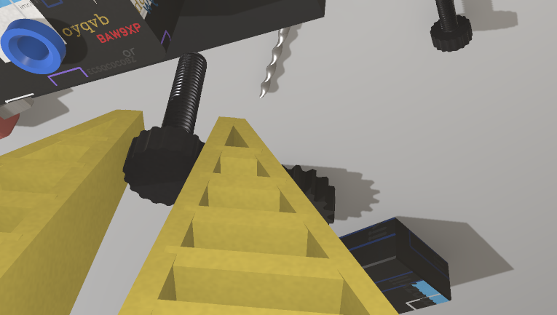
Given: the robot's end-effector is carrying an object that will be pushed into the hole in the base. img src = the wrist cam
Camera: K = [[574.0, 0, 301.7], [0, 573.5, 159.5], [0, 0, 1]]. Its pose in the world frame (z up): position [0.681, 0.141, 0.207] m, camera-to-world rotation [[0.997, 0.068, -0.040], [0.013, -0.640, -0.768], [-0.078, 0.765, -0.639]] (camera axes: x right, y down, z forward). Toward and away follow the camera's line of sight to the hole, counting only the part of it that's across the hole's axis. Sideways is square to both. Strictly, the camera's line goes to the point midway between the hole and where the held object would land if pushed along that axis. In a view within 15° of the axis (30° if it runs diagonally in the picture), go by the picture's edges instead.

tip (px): (193, 62)
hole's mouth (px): (30, 52)
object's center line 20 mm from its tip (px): (178, 125)
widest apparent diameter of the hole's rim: 35 px
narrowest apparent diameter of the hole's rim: 21 px
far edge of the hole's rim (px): (27, 62)
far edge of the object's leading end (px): (187, 72)
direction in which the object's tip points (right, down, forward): [0.00, -0.71, 0.71]
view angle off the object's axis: 37°
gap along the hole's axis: 7.3 mm
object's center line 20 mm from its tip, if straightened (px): (172, 132)
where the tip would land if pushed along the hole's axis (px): (199, 40)
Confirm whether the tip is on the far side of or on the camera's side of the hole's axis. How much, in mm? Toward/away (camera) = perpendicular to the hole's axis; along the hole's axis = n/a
25.8 mm to the camera's side
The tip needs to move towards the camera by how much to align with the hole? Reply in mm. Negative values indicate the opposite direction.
-25.8
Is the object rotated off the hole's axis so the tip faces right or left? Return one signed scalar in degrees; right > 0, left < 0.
-1
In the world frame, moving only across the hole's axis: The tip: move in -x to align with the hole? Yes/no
yes
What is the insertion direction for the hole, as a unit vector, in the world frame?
[0.00, 0.00, -1.00]
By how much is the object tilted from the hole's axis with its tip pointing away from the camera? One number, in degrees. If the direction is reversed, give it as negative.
+7
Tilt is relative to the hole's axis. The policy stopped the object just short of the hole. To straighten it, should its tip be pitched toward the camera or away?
Its tip should be pitched toward the camera.
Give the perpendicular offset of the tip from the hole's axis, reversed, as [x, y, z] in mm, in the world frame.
[-40.0, -6.3, 0.0]
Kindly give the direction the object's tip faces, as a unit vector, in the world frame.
[-0.07, -0.09, -0.99]
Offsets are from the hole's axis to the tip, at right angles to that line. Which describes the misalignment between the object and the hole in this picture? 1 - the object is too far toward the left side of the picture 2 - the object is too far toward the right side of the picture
2
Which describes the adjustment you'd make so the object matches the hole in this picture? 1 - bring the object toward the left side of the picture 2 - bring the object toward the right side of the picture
1
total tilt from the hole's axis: 7°
